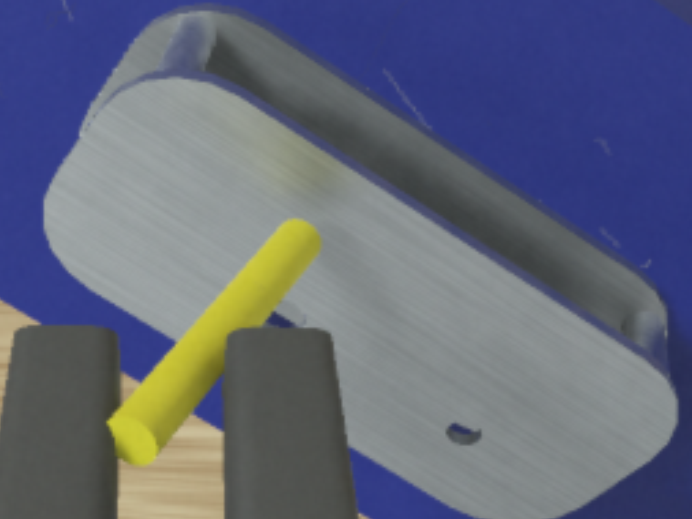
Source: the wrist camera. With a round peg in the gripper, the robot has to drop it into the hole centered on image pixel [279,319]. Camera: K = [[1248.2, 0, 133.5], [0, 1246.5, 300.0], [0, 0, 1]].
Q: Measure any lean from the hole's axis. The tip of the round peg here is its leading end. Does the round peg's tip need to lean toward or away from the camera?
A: It needs to lean toward the camera.
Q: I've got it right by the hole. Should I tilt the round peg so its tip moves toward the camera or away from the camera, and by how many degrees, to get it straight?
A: Tip toward the camera, 5°
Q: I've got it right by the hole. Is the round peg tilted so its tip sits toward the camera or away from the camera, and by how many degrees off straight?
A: Tip away from the camera, 5°
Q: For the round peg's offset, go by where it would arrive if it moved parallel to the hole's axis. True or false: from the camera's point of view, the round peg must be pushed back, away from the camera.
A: True
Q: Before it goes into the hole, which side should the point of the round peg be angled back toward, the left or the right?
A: It should be angled back toward the left.
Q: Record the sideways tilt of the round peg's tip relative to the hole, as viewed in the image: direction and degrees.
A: Right, 15°
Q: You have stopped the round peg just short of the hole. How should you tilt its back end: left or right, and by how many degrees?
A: Right, 15°
